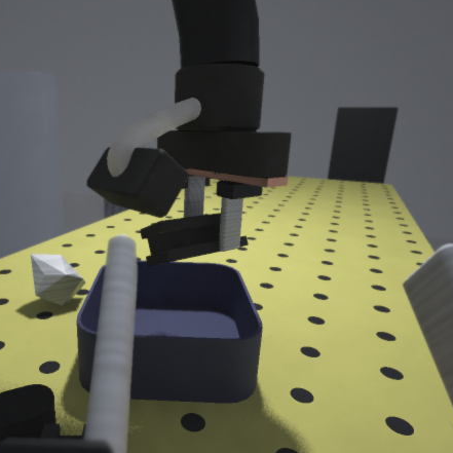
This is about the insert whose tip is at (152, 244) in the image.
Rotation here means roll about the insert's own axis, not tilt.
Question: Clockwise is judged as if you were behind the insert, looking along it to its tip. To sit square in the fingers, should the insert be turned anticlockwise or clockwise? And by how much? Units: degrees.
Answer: 25° anticlockwise
